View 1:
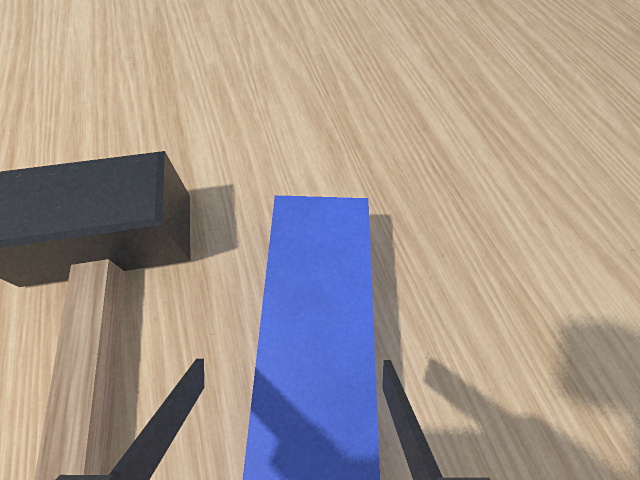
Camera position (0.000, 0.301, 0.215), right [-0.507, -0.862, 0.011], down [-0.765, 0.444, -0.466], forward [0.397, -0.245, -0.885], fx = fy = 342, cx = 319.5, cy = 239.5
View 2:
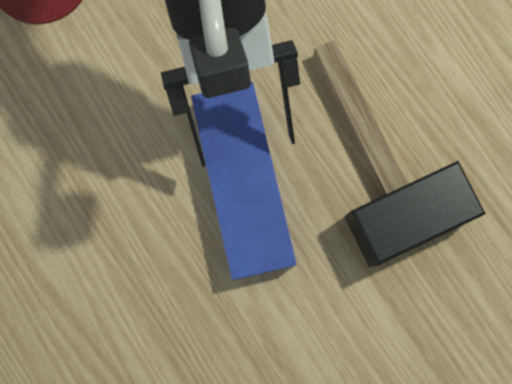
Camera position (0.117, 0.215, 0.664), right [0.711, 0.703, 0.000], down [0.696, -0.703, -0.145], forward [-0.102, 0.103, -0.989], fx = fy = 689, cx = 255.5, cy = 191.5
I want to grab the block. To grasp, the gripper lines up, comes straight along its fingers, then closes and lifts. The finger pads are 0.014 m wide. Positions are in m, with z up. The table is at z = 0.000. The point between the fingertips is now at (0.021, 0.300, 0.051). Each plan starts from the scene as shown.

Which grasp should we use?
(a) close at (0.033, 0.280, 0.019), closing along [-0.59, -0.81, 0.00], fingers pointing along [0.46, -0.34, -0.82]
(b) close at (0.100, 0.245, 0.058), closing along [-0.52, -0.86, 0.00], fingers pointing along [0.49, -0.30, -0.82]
(a)

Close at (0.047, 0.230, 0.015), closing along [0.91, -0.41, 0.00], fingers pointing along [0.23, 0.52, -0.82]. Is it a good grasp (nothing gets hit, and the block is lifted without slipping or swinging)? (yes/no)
no

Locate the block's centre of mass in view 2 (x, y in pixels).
(243, 181)

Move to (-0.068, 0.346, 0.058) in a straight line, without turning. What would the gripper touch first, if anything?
Nothing

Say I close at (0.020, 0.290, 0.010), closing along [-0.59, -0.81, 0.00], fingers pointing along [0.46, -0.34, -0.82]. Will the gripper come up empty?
No

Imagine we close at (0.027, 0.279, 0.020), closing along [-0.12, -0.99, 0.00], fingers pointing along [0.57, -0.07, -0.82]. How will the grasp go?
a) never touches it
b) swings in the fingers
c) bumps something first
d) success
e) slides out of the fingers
c

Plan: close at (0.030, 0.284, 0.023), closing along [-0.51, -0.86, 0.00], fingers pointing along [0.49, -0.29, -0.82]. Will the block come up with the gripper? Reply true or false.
true

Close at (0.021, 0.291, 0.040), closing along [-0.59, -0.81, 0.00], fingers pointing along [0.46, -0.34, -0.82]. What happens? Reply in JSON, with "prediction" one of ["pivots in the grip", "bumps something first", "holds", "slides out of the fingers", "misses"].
{"prediction": "misses"}

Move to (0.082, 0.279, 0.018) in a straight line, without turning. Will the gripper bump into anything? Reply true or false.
true

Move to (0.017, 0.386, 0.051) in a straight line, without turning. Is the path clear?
Yes
